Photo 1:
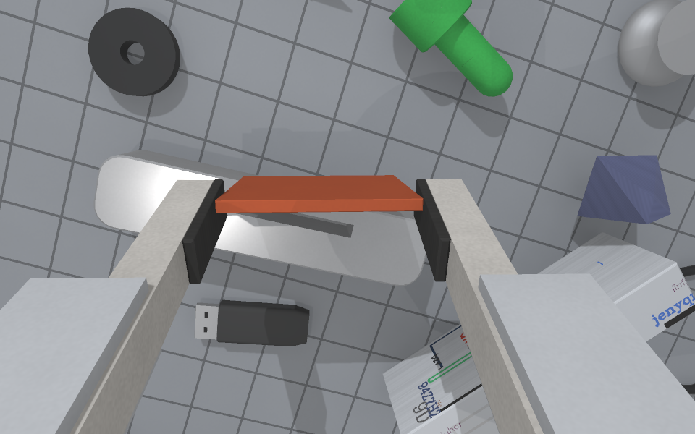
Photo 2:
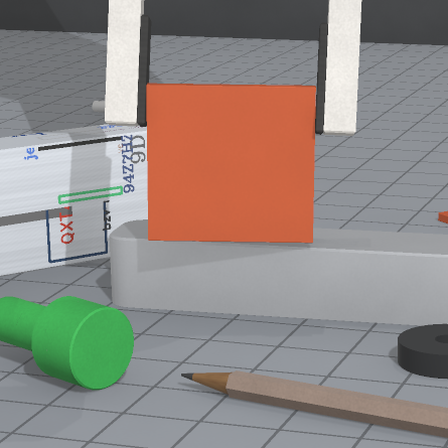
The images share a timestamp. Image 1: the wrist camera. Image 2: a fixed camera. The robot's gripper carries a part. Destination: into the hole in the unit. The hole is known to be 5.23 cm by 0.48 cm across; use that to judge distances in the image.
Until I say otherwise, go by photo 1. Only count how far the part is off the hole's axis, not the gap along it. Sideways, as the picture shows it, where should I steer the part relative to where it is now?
Further left

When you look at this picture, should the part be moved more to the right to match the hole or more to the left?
left

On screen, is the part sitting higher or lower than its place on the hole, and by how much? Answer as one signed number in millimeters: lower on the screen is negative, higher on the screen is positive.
+13 mm

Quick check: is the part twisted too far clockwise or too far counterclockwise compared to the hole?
counterclockwise
